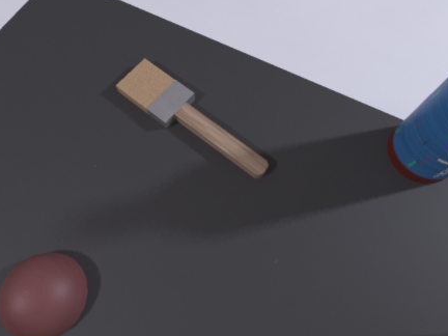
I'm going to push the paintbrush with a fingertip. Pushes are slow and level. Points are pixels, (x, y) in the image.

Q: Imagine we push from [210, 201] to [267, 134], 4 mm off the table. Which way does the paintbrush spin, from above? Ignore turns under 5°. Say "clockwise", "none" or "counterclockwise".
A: counterclockwise
